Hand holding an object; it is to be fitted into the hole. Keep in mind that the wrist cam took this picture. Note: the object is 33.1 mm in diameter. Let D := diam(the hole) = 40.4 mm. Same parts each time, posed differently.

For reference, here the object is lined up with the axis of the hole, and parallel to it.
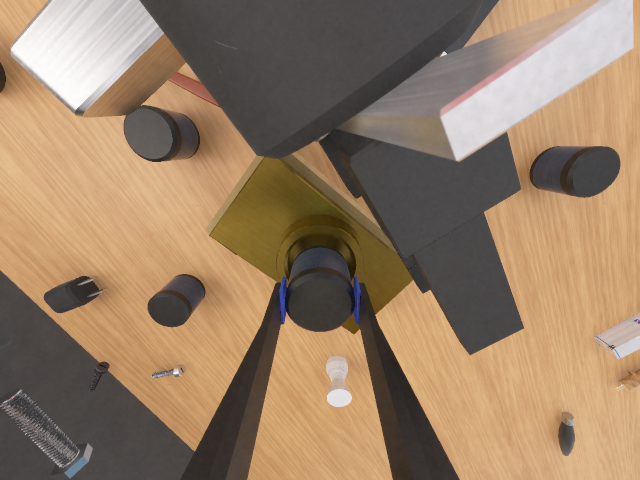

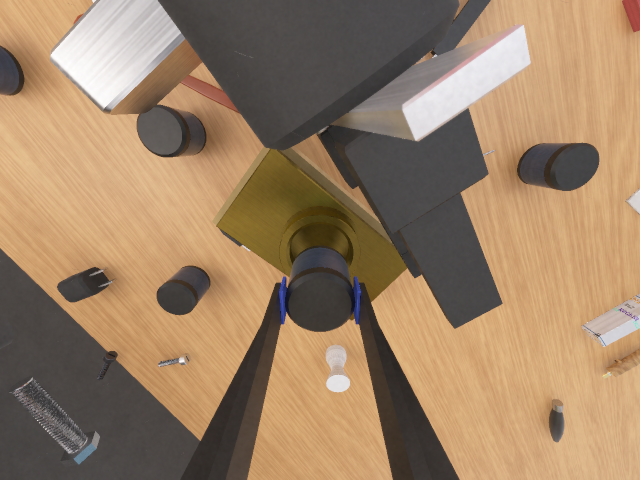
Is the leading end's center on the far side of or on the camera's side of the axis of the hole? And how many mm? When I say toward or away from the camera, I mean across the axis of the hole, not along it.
far side, 2 mm
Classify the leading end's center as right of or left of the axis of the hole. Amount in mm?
0 mm
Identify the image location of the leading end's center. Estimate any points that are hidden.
(319, 269)

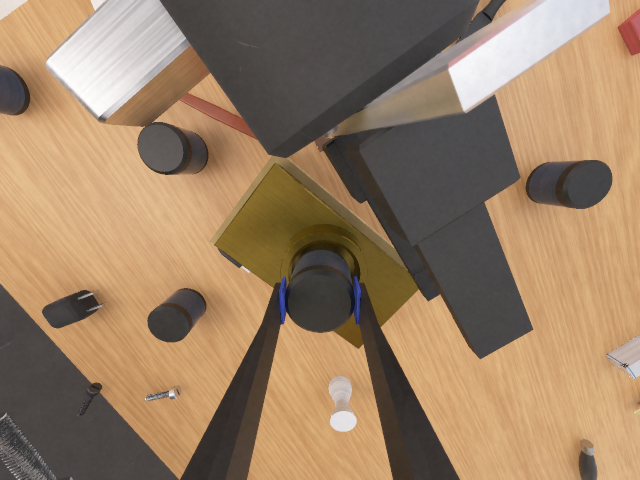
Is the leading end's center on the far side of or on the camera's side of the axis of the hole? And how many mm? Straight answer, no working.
camera's side, 2 mm
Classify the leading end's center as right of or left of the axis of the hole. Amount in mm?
left, 1 mm
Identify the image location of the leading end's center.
(322, 273)
